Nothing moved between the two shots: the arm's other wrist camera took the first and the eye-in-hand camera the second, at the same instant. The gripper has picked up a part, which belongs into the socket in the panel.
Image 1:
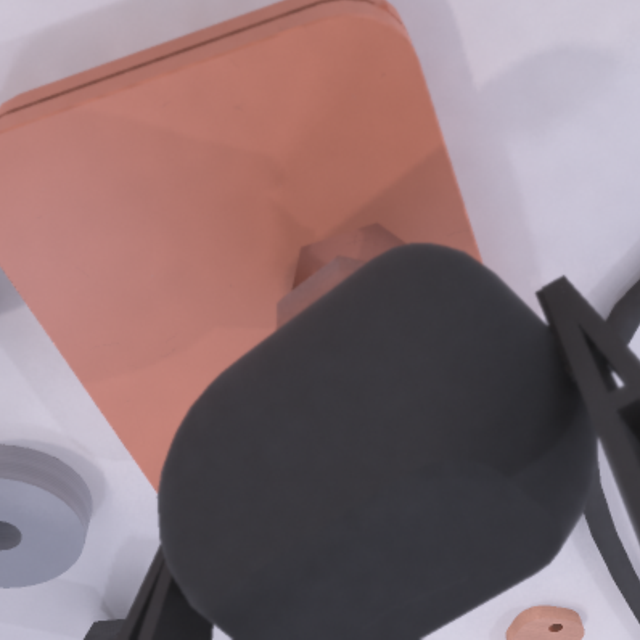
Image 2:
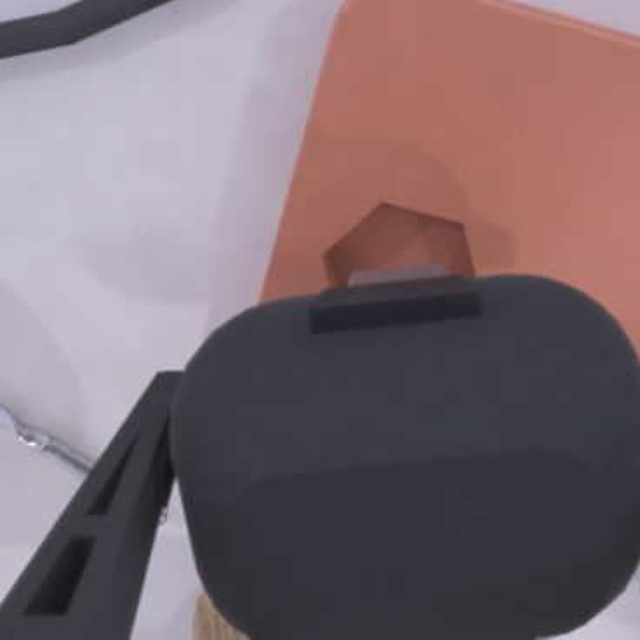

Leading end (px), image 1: (353, 315)
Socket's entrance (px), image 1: (360, 287)
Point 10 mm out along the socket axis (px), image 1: (365, 323)
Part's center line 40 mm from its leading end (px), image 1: (380, 528)
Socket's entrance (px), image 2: (401, 277)
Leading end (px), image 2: (404, 330)
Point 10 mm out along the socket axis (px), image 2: (403, 306)
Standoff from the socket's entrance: 11.3 mm
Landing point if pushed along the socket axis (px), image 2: (402, 296)
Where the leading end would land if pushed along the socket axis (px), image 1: (348, 274)

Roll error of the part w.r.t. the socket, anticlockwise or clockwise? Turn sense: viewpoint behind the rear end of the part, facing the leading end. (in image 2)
Anticlockwise

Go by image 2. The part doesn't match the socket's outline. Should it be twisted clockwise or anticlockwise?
clockwise

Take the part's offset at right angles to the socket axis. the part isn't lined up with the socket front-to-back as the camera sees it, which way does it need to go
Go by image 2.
forward, toward the camera

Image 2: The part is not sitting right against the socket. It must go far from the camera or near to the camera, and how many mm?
Near to the camera, by 3.6 mm.

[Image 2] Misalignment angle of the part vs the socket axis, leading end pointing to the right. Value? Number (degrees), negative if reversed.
0

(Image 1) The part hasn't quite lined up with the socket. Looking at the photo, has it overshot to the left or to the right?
It has overshot to the left.

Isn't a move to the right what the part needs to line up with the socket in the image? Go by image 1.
Yes
